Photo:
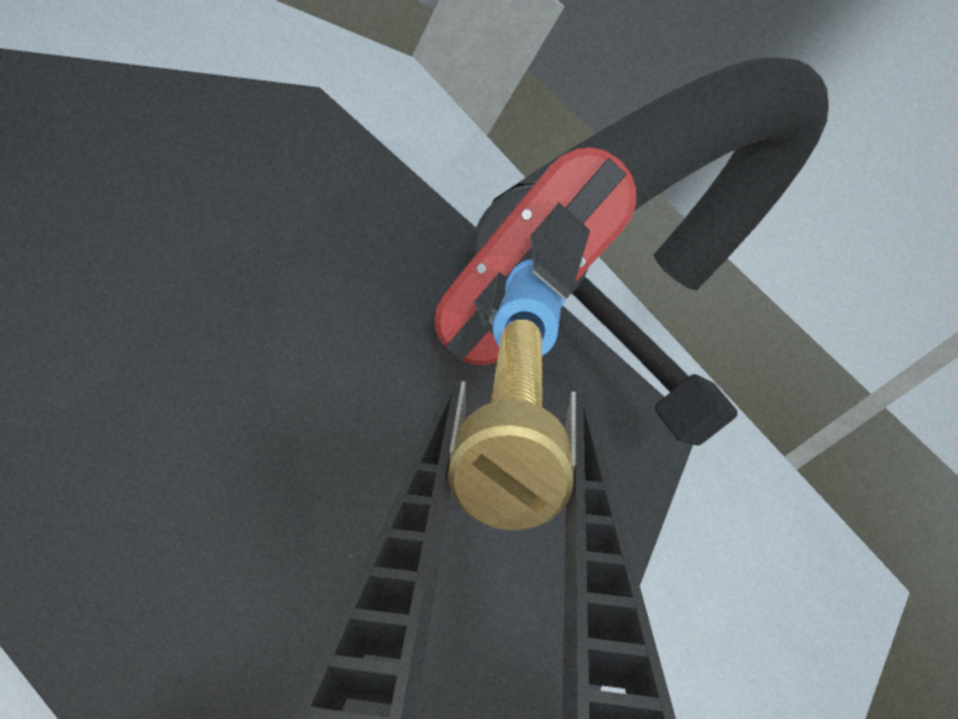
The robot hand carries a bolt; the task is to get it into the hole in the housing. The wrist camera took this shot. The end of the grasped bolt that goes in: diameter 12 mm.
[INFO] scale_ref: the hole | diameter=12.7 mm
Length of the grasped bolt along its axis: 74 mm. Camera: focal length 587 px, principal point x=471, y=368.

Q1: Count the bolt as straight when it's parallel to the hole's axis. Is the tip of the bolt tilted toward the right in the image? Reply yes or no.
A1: no
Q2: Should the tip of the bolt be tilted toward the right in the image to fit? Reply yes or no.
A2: yes
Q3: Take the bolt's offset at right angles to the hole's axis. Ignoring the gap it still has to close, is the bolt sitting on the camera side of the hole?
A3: Yes
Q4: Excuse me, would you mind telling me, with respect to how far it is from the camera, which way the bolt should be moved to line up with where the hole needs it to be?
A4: Farther from the camera
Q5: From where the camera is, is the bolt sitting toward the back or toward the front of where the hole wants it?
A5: front
